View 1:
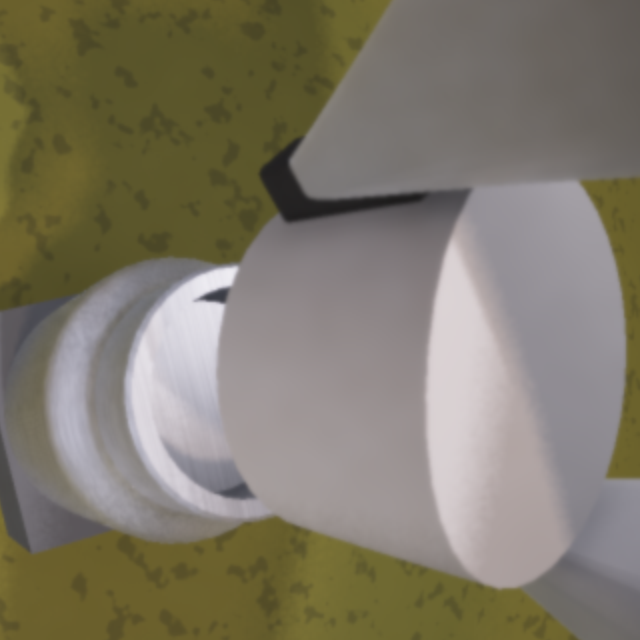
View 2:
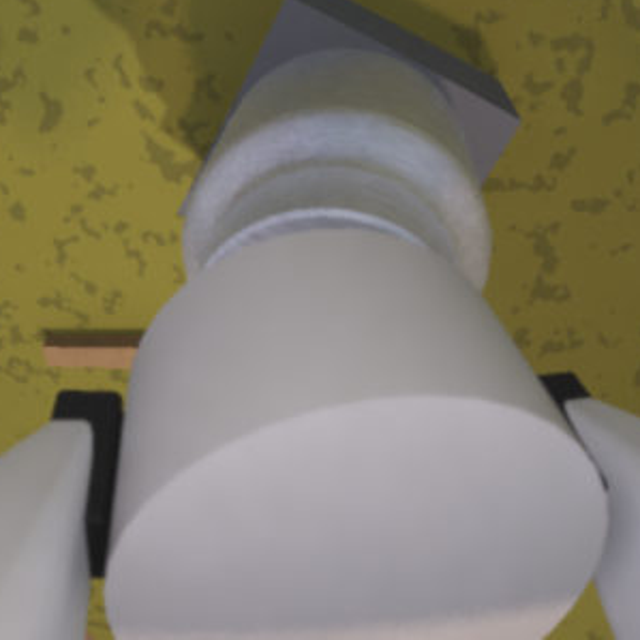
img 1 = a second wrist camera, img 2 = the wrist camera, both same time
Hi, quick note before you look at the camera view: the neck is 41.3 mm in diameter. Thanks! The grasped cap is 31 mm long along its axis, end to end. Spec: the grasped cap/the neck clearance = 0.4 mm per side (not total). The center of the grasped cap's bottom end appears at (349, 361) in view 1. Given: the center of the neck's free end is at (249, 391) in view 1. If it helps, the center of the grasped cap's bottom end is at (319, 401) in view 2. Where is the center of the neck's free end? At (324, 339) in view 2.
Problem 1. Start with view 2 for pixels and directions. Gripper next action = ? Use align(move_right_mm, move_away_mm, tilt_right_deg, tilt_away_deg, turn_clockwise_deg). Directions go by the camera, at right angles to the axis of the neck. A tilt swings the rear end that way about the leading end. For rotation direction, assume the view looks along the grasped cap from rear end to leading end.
align(-0.5, 5.0, -13, 3, 0)
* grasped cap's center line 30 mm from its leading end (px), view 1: (540, 371)
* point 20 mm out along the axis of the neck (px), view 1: (320, 382)
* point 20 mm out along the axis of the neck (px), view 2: (312, 427)
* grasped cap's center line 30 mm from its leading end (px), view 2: (364, 589)
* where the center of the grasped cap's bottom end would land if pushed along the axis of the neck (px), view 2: (331, 310)
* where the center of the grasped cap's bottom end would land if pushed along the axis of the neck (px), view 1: (272, 374)
